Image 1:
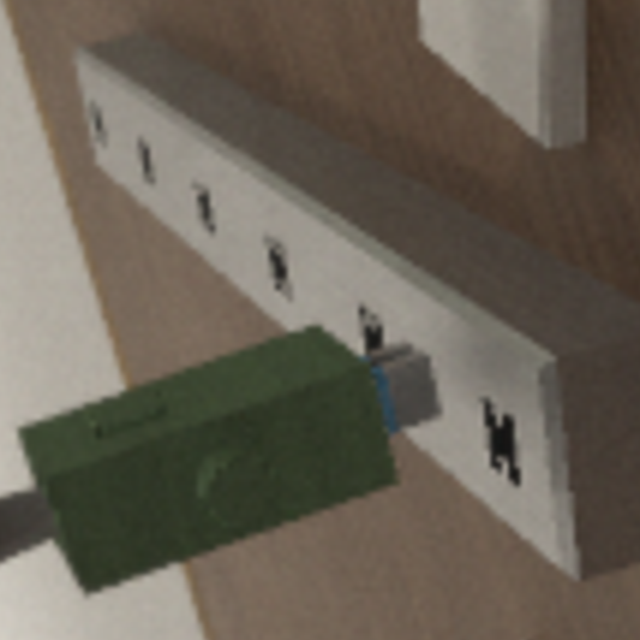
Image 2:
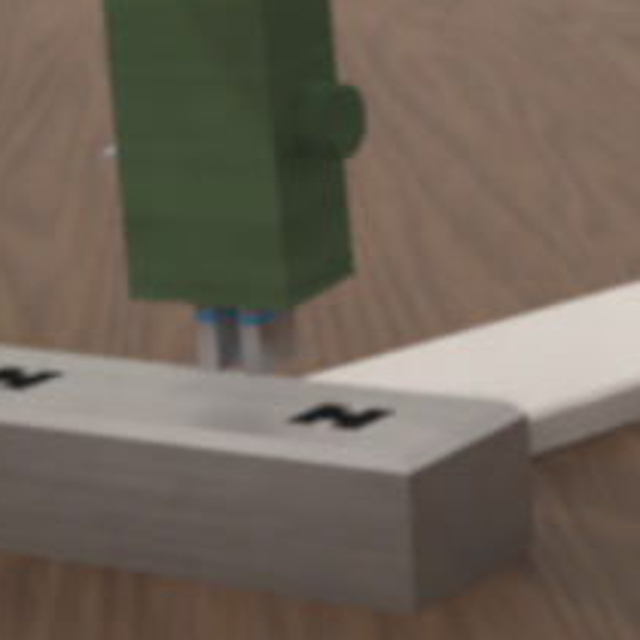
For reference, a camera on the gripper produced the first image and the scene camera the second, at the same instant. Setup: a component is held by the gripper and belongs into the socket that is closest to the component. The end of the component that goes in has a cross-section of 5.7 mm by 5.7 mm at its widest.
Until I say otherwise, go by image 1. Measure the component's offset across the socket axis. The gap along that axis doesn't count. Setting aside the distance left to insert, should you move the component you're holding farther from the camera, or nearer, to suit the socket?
Nearer

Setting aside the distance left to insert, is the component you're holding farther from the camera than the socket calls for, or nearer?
Farther

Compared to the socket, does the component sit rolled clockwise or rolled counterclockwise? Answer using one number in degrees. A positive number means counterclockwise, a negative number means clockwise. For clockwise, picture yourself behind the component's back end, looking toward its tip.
2

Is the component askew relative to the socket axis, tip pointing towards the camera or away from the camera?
towards

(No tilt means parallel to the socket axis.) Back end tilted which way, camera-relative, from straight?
Away from the camera.

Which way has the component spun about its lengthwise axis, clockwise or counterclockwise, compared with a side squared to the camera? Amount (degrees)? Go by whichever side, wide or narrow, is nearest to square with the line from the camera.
Unclear from this view: somewhere between 55° clockwise and 13° clockwise. A closer look or another angle would help.
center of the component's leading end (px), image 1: [425, 377]
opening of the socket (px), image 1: [501, 442]
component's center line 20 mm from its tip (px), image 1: [207, 454]
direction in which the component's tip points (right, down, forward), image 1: [0.93, -0.35, 0.11]
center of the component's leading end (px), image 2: [249, 364]
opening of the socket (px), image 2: [340, 416]
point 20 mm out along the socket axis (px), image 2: [328, 154]
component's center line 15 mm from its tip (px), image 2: [232, 178]
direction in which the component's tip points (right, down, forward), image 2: [0.09, 0.99, 0.05]
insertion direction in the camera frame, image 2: [0.04, 1.00, -0.01]
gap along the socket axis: 2 mm
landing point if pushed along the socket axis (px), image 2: [250, 393]
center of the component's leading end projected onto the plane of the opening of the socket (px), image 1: [450, 370]
